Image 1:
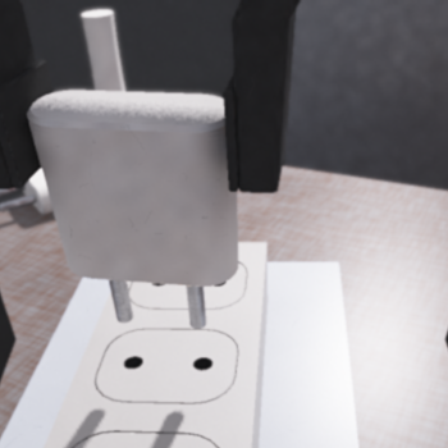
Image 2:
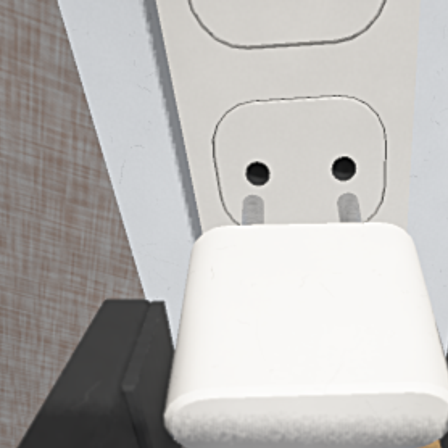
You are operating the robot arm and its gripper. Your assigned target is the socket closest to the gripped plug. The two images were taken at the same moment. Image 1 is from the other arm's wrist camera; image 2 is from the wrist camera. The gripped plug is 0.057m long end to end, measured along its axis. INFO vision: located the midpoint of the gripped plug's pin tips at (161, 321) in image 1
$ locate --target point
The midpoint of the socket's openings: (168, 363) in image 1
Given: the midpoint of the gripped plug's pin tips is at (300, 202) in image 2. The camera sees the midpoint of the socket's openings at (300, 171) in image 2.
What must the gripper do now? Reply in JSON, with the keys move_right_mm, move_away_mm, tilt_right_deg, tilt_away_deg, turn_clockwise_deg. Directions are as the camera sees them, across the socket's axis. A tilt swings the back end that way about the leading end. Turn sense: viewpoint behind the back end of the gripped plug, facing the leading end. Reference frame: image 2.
{"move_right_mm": -0.2, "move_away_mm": -0.5, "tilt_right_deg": -3, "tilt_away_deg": -6, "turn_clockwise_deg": -3}
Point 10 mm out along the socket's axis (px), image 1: (163, 334)
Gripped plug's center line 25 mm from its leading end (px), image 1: (149, 242)
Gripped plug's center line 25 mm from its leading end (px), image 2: (304, 279)
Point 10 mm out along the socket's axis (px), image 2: (300, 190)
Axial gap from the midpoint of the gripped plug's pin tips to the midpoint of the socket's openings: 15 mm
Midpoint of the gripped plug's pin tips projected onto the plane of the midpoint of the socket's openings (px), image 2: (301, 173)
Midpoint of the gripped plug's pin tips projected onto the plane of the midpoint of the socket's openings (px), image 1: (168, 364)
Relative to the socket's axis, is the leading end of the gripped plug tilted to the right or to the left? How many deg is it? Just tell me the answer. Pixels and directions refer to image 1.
0.2° left
